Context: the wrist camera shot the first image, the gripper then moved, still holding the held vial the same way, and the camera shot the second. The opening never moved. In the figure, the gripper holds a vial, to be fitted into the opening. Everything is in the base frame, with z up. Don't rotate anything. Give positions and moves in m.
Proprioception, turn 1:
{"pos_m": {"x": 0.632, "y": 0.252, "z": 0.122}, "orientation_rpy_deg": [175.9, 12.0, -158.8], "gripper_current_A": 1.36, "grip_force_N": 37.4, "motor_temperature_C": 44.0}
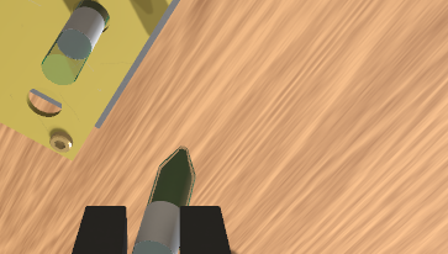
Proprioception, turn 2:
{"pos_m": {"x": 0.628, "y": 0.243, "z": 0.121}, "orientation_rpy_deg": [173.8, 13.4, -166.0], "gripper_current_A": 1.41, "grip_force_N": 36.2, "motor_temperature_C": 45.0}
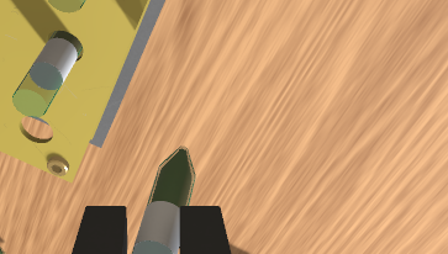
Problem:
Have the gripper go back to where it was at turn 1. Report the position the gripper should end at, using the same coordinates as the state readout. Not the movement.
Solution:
{"x": 0.632, "y": 0.252, "z": 0.122}
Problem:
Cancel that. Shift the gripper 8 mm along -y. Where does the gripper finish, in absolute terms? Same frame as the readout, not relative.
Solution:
{"x": 0.628, "y": 0.235, "z": 0.121}
